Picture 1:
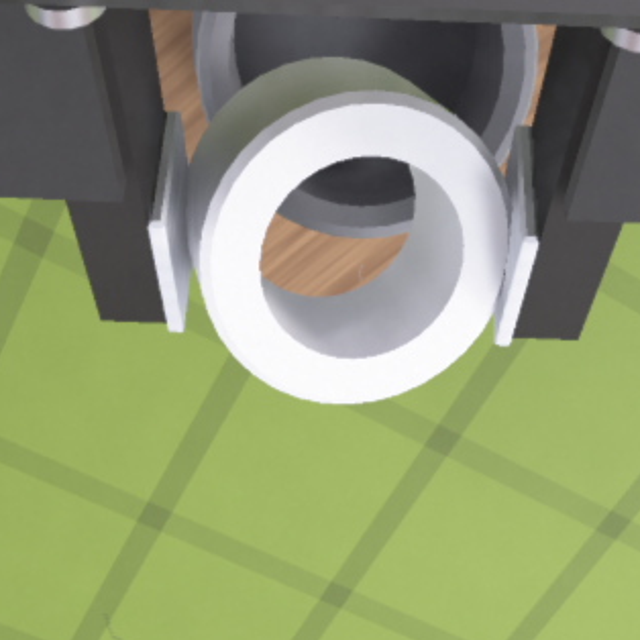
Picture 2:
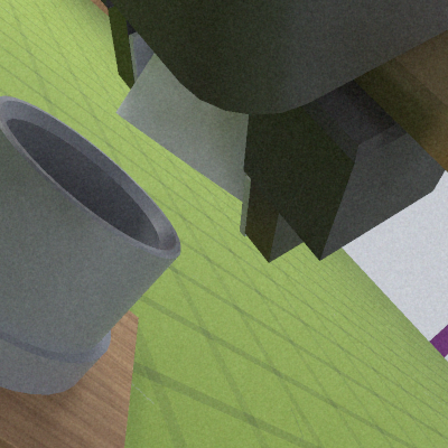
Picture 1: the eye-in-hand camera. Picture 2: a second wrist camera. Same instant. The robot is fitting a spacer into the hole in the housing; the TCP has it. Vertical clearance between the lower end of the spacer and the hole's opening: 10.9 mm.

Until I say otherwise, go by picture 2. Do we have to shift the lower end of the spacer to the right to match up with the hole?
no
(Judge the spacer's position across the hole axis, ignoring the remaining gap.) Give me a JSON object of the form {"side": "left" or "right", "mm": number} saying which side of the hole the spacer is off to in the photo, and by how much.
{"side": "right", "mm": 11}
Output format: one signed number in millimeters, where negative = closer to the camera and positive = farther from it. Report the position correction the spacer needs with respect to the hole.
-8
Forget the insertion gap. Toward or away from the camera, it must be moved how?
Toward the camera
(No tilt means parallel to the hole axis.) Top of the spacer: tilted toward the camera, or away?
Away
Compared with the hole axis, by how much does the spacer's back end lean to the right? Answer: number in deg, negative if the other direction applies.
-7
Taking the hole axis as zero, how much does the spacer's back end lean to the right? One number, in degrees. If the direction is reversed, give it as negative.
-7
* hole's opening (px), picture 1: x=368, y=71
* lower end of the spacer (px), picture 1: x=326, y=209
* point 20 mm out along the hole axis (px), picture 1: x=384, y=107
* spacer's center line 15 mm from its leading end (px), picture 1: x=358, y=256
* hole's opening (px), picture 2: x=94, y=175
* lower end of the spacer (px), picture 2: x=191, y=164
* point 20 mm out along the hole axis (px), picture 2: x=174, y=80
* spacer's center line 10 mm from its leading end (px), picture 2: x=223, y=116
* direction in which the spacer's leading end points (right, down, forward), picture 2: [-0.57, 0.81, 0.13]
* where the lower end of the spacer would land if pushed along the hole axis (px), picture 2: x=150, y=210
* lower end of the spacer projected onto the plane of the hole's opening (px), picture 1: x=322, y=183
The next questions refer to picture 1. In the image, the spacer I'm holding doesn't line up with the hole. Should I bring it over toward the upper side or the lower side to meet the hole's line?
upper
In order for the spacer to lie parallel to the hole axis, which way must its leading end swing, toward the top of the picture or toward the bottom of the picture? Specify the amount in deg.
down, 2°
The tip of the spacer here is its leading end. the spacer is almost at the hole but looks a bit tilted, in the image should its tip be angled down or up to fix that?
its tip should be angled down.
